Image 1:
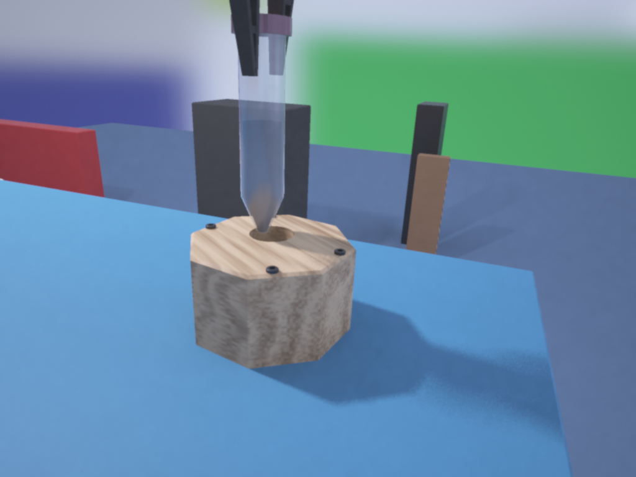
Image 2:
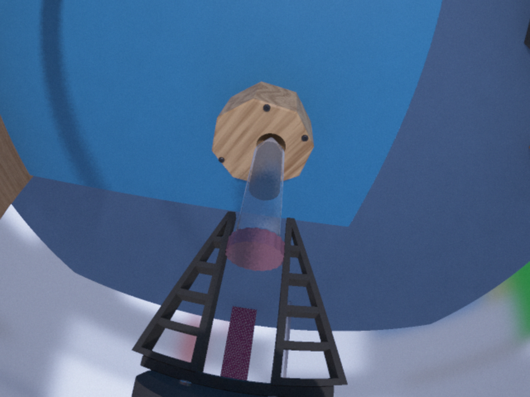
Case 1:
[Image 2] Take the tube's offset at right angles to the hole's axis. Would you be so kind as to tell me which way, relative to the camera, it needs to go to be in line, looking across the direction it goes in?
Away from the camera

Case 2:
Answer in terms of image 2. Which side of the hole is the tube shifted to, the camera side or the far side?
The camera side, 6.3 mm.
